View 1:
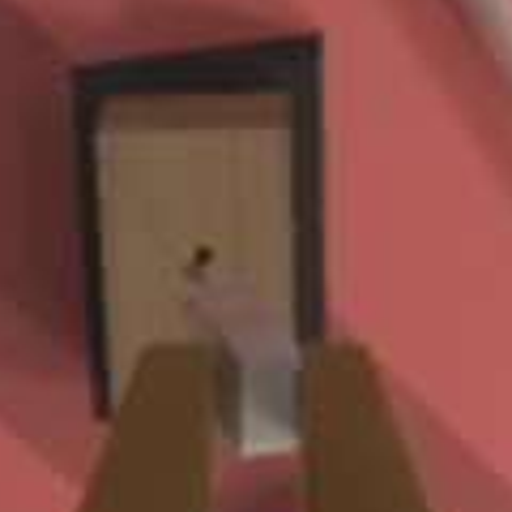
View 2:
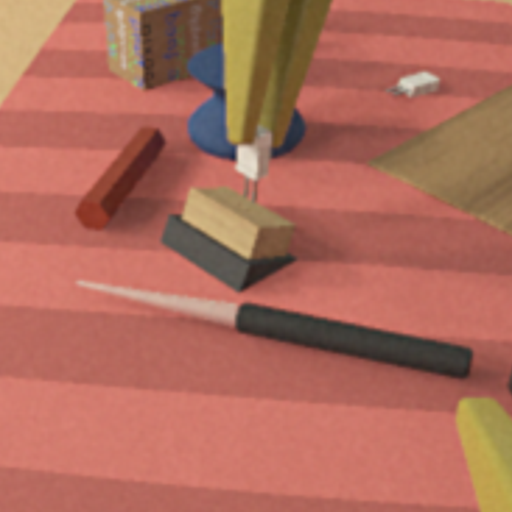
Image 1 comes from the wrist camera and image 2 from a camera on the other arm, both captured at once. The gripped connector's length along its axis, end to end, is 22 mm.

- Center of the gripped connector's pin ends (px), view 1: [190, 288]
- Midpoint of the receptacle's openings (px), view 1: [202, 275]
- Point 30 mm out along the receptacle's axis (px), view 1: [189, 445]
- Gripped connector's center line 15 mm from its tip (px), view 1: [240, 362]
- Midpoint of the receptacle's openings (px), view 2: [245, 208]
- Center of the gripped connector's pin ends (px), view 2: [249, 199]
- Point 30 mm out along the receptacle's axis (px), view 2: [274, 109]
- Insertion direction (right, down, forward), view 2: [-0.26, 0.88, 0.39]
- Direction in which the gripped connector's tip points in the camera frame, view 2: [-0.05, 0.81, 0.58]
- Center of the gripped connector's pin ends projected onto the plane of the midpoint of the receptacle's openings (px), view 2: [247, 208]
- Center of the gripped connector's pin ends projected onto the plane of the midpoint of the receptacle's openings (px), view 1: [191, 275]
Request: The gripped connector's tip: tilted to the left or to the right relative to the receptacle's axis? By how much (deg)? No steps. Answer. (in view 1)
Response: Left, 17°
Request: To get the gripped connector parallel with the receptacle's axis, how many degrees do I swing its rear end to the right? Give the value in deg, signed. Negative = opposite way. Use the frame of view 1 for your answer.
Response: -17
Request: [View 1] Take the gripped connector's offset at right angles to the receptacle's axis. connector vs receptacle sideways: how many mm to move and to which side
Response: 0.9 mm, right
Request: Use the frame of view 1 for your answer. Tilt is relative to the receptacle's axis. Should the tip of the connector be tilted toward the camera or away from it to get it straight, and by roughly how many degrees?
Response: Toward the camera, 2°
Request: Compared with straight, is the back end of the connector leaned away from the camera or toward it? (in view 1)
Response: Toward the camera
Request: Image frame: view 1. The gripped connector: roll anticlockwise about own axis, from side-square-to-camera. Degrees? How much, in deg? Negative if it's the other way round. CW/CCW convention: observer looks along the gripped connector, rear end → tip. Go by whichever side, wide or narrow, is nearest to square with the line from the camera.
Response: -31
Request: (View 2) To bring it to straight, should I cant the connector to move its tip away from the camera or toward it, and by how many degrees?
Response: Tip toward the camera, 13°
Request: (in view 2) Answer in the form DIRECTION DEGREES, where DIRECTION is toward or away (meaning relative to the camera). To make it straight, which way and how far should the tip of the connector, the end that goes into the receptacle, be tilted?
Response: toward 13
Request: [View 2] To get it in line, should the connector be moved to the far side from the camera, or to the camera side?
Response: To the camera side, 0.7 mm.
